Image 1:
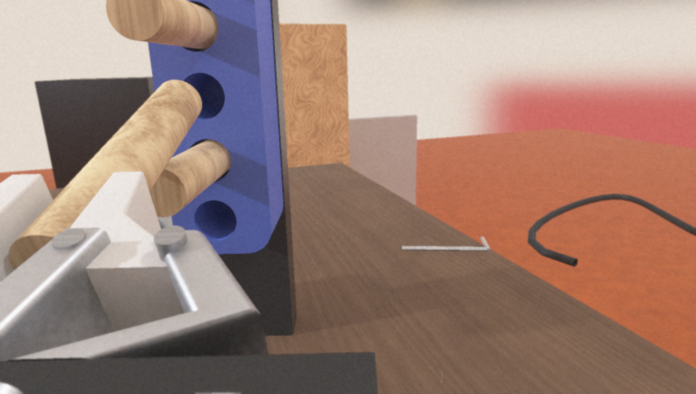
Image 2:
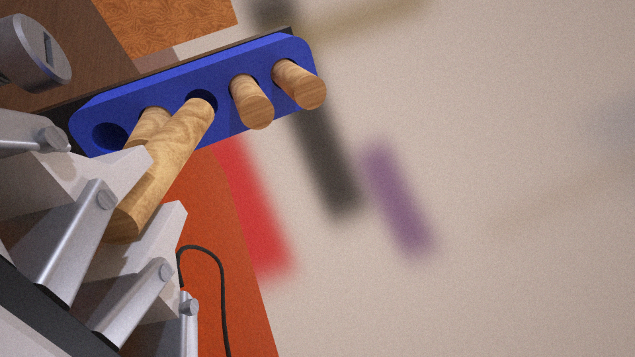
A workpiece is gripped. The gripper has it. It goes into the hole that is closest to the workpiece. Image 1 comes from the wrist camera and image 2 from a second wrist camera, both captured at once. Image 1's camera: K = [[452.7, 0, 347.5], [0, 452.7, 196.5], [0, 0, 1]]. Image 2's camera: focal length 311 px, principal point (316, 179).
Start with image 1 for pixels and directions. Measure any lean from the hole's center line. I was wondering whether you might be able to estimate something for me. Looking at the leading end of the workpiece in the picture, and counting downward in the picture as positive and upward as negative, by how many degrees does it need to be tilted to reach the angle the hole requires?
+17.7°

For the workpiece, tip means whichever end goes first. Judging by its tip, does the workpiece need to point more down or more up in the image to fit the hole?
down

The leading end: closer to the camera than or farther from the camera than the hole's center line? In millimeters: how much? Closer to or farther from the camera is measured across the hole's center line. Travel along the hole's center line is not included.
farther, 1.5 mm
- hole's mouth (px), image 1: (201, 96)
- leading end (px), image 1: (179, 101)
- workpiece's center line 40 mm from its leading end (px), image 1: (132, 162)
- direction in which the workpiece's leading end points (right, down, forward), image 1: [-0.01, -0.56, 0.83]
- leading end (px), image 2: (199, 112)
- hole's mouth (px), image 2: (201, 105)
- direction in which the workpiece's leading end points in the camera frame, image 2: [-0.01, -0.56, 0.83]
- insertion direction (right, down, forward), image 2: [-0.31, -0.45, 0.84]
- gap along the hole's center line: 18.7 mm
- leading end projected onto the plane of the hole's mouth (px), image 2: (199, 102)
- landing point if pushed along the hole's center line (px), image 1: (197, 97)
